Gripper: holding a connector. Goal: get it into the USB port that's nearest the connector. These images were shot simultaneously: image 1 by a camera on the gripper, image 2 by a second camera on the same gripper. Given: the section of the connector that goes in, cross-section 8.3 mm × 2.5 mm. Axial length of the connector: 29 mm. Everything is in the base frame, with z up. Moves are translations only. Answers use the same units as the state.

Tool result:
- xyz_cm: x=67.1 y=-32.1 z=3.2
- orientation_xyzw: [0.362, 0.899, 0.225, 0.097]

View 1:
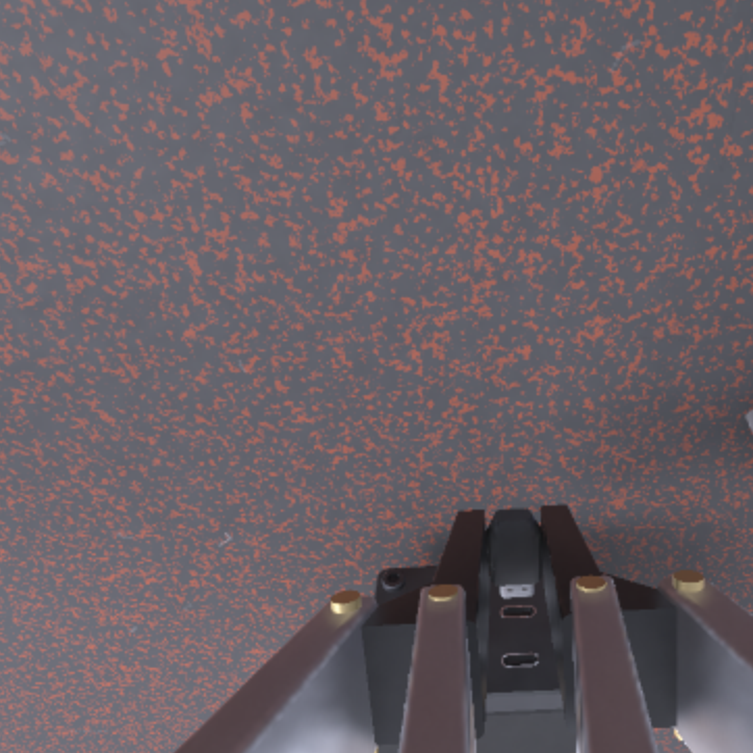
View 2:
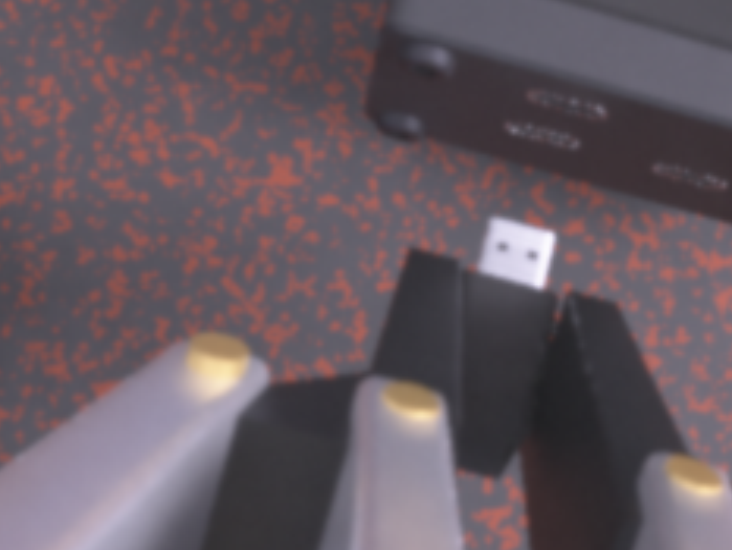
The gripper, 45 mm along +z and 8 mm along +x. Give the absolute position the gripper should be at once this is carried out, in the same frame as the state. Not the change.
x=67.9 y=-32.1 z=7.7
